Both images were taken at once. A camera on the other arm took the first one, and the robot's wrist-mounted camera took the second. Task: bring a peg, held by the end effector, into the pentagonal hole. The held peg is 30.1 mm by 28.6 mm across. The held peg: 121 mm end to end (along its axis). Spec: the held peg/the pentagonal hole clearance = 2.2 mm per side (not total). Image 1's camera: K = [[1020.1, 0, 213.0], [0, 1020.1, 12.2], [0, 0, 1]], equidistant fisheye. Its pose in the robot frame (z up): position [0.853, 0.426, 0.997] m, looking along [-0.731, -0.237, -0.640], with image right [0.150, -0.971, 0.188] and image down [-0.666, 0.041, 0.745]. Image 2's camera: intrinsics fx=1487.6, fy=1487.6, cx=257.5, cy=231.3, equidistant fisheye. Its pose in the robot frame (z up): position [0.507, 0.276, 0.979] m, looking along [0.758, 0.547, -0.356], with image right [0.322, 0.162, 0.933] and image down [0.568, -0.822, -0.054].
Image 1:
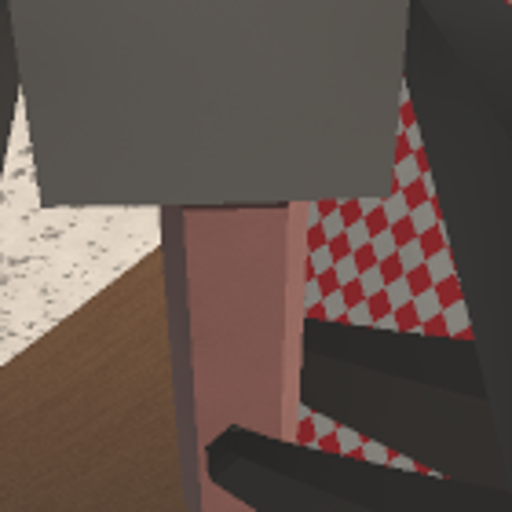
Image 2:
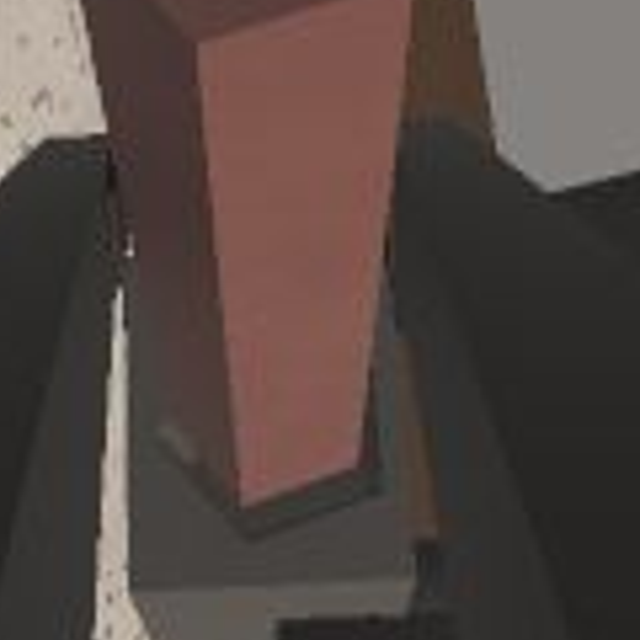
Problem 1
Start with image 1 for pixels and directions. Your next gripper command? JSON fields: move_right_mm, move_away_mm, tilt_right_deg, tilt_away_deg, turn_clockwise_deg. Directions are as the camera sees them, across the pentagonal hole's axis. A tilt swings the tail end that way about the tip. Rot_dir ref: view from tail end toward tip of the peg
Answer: {"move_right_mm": -0.2, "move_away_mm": -1.2, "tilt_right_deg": 0, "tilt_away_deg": 0, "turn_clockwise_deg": 0}
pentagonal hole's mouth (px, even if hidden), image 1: (232, 131)
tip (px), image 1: (233, 164)
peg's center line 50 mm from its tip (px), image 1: (236, 340)
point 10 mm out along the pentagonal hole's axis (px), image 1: (232, 173)
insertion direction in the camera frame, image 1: [-0.02, -0.86, -0.51]
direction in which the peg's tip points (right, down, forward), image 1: [-0.02, -0.86, -0.51]
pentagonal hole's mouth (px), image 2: (278, 429)
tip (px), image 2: (270, 412)
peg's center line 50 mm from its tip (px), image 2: (264, 271)
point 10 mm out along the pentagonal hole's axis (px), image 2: (277, 407)
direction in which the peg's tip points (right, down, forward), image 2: [0.02, 0.46, 0.89]
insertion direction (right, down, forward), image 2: [0.02, 0.46, 0.89]
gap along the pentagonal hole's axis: 0.0087 m
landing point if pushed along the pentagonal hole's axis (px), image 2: (270, 431)
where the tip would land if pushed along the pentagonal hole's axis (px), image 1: (232, 127)
